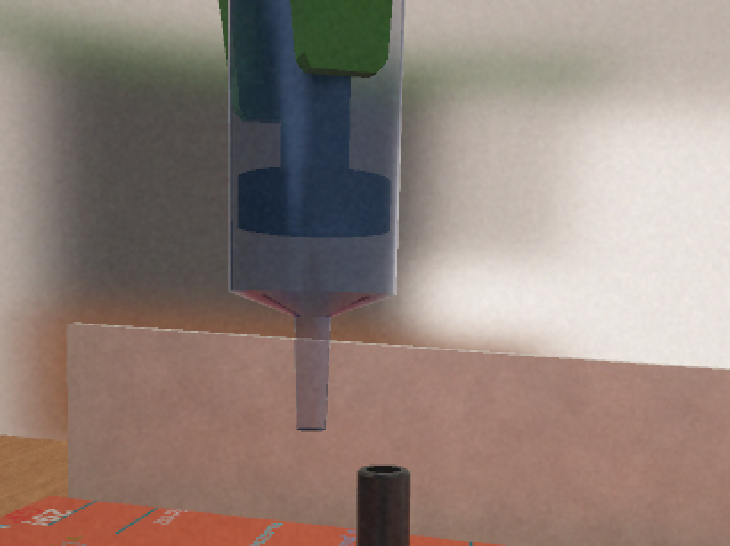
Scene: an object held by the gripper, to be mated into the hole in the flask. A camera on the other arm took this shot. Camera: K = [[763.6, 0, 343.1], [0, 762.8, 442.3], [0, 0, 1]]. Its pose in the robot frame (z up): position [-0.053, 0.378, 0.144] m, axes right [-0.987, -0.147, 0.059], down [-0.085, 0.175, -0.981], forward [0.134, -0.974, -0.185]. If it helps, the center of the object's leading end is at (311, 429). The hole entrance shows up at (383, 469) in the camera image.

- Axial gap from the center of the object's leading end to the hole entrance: 7.5 mm
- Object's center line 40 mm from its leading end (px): (315, 118)
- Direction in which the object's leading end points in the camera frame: [-0.02, 0.99, 0.16]
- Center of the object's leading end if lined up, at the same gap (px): (383, 419)
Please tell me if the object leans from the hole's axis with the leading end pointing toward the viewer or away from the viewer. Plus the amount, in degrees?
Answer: Toward, 1°
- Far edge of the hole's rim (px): (382, 465)
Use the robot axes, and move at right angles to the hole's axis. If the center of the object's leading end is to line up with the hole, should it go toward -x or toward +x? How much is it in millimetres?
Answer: -x, 8.9 mm
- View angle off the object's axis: 82°
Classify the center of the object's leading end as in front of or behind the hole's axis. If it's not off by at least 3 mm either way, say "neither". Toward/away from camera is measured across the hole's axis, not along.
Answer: In front
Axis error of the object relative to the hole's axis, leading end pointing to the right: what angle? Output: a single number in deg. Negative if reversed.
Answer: -1
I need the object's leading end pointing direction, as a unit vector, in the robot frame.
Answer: [-0.04, 0.02, -1.00]
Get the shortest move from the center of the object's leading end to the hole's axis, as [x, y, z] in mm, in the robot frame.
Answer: [-8.9, -10.9, 0.5]
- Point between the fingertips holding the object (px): (302, 99)
